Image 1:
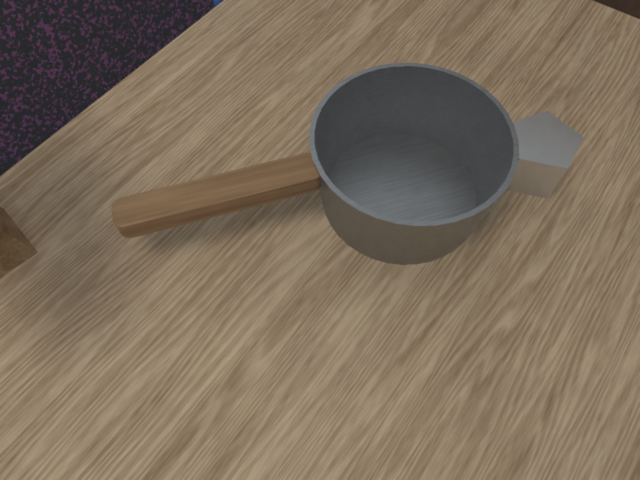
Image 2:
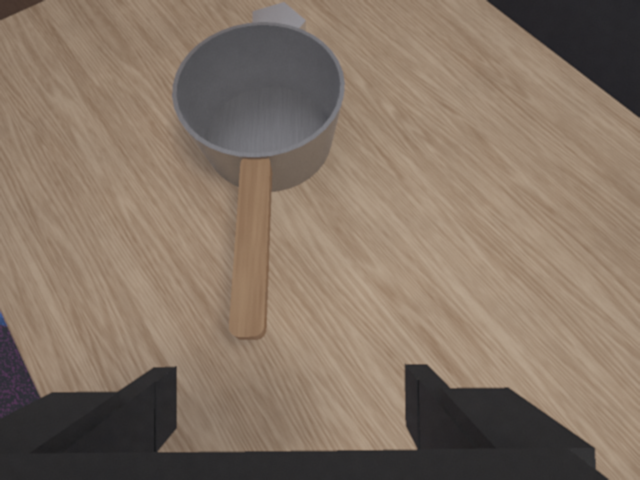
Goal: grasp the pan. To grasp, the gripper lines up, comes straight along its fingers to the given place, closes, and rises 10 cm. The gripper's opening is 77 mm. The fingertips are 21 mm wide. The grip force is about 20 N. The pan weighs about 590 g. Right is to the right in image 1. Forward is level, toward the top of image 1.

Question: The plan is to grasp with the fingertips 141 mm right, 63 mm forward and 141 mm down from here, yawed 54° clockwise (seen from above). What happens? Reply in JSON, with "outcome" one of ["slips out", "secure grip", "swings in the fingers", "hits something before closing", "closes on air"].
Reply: {"outcome": "hits something before closing"}
